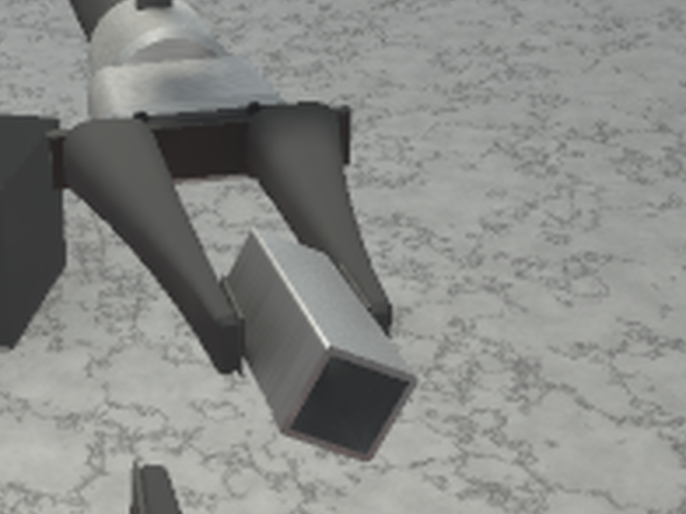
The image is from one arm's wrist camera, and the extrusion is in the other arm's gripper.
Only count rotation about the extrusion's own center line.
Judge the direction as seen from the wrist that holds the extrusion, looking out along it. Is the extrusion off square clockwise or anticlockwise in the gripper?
anticlockwise
